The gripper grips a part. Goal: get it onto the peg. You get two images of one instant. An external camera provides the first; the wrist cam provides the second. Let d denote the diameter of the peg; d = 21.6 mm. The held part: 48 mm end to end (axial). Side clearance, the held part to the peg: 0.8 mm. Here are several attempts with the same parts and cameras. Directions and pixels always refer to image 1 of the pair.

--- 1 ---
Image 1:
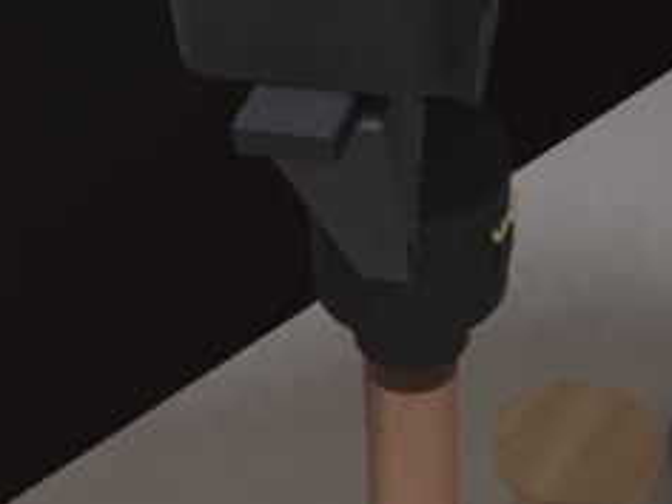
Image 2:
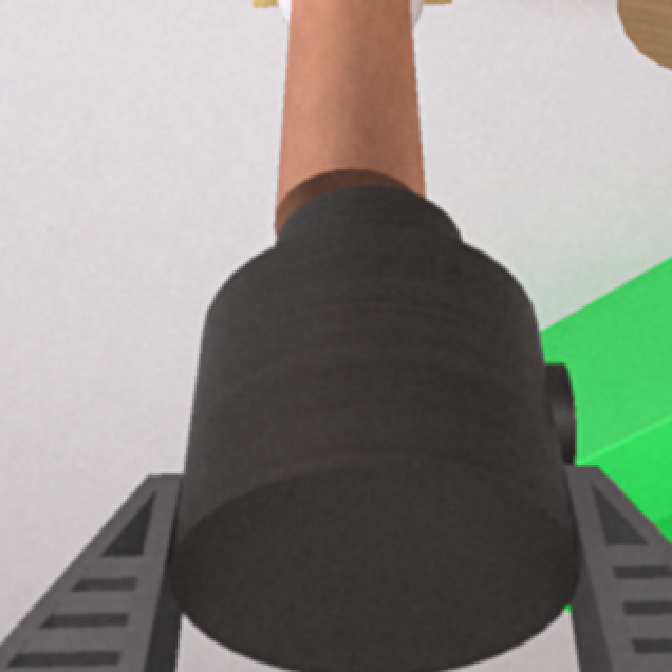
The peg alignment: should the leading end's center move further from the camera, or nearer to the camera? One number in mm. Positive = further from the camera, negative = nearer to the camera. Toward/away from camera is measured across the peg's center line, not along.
-2.3

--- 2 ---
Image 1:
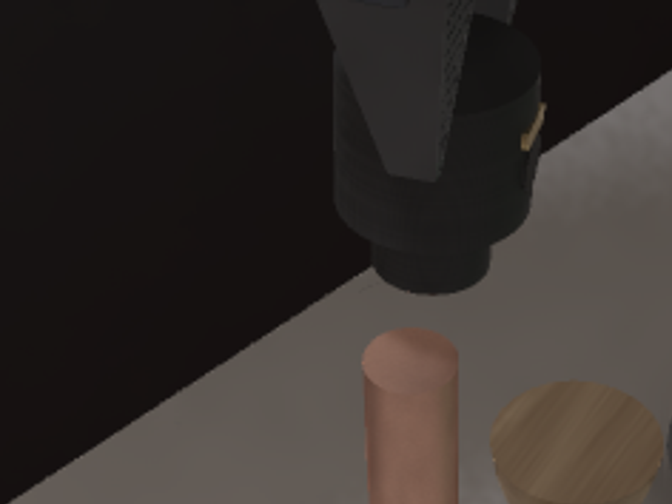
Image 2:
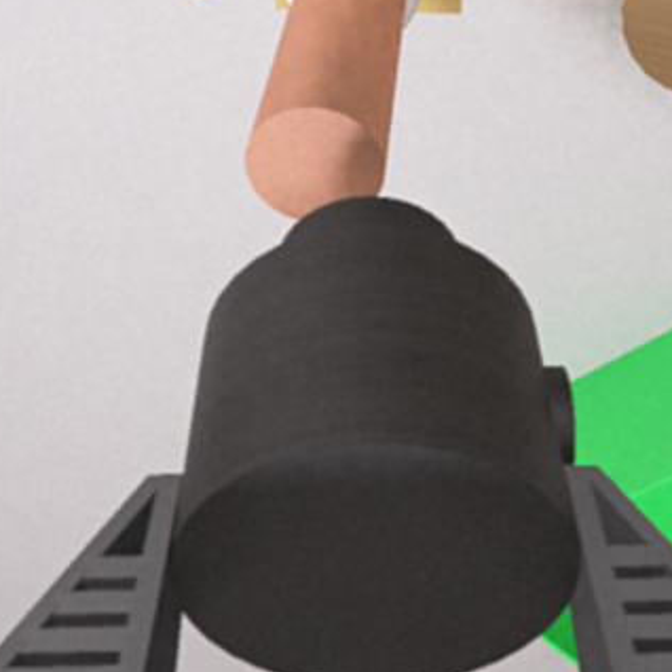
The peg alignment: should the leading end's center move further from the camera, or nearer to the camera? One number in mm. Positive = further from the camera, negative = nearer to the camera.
-9.0

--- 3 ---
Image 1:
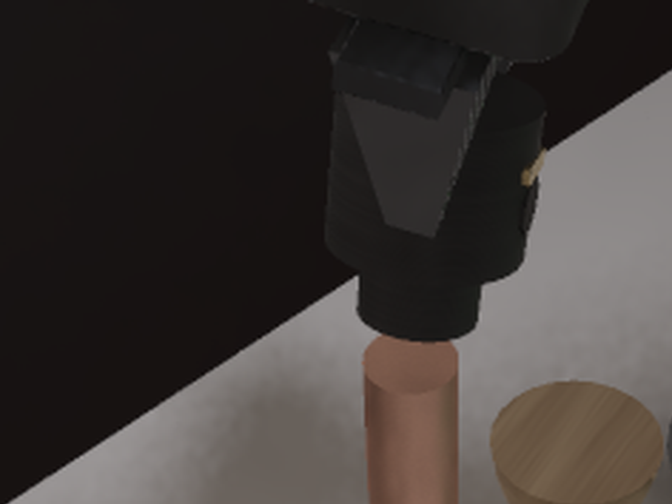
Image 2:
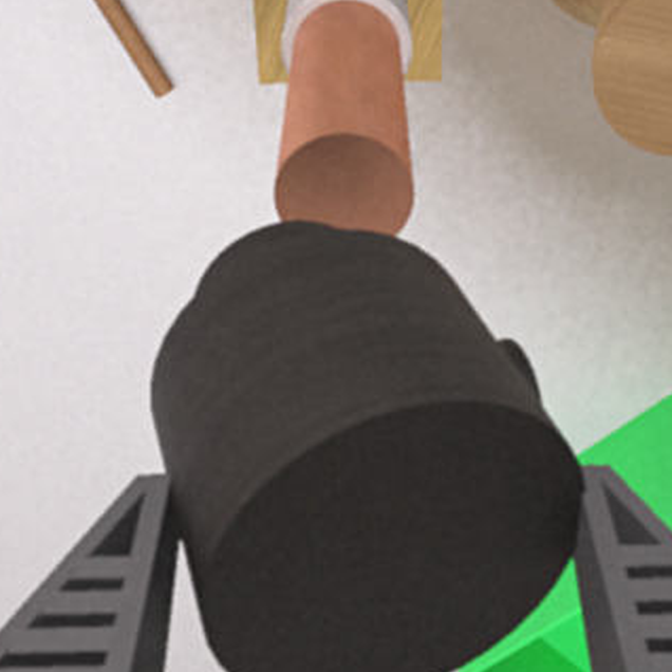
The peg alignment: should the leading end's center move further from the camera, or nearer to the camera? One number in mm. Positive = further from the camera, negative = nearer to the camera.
+9.0
